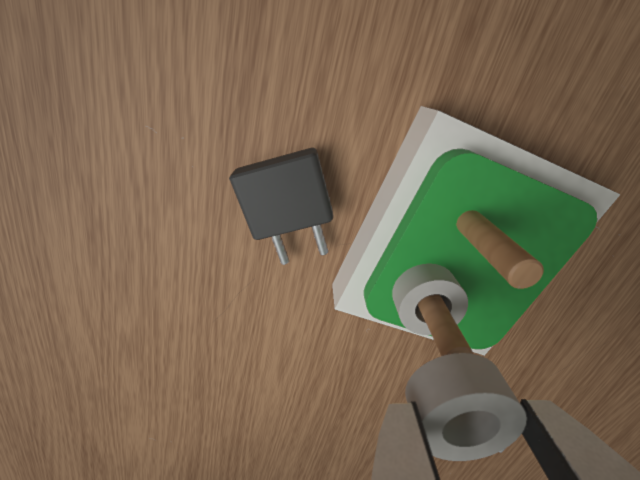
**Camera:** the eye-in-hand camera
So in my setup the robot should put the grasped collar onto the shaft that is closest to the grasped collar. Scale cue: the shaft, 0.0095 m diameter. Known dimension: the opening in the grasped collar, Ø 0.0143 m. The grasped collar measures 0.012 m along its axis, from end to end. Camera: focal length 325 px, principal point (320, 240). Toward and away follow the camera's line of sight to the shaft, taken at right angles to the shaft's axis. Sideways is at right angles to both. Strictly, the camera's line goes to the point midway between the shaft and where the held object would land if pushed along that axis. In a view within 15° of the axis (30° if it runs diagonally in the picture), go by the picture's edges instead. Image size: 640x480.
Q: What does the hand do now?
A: Shift the grasped collar 5 mm right and 6 mm farther from the camera. Then guide it straight on.
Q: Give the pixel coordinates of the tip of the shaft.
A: (459, 359)
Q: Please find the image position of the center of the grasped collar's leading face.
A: (452, 386)
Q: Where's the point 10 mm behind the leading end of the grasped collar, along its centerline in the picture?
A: (467, 420)
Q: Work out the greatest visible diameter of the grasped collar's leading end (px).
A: 97 px
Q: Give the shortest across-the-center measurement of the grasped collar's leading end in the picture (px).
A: 62 px
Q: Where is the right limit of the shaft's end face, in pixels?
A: (472, 354)
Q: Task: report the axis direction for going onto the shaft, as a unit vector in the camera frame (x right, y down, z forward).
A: [-0.02, -0.45, 0.89]
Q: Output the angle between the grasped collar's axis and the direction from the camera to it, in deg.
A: 54.4°
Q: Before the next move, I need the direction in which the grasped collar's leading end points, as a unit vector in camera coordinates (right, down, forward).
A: [-0.02, -0.45, 0.89]
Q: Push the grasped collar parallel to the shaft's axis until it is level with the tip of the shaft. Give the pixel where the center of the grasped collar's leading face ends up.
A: (437, 354)
